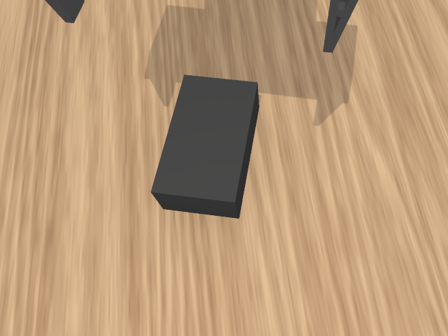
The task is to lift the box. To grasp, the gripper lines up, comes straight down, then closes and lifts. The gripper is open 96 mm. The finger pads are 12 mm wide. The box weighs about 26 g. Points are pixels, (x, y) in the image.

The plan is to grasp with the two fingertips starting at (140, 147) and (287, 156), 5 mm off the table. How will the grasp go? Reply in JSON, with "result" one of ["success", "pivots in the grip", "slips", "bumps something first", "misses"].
{"result": "success"}
